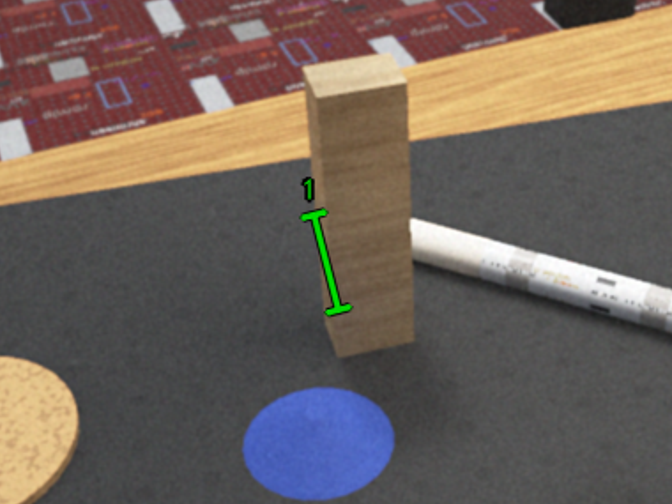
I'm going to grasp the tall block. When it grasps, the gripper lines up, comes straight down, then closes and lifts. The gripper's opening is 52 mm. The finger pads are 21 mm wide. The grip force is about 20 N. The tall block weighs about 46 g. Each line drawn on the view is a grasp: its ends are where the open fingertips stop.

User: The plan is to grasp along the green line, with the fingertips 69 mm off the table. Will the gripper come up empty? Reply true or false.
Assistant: true
